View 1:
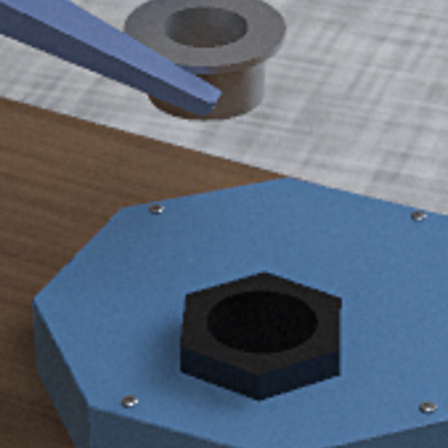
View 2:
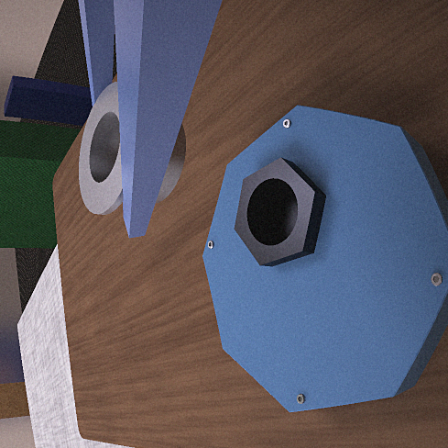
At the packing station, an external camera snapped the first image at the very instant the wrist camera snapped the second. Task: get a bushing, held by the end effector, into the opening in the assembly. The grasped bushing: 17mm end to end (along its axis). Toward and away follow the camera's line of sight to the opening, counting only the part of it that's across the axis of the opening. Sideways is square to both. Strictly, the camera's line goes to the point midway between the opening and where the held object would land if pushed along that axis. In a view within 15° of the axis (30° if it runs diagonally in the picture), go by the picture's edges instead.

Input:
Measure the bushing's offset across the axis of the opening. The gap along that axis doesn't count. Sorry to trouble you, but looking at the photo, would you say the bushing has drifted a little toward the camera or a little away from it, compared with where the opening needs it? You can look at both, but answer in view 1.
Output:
away
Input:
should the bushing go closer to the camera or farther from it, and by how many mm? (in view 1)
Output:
closer to the camera, 4.5 mm
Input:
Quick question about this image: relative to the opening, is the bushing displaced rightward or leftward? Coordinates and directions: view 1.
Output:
It's displaced leftward.
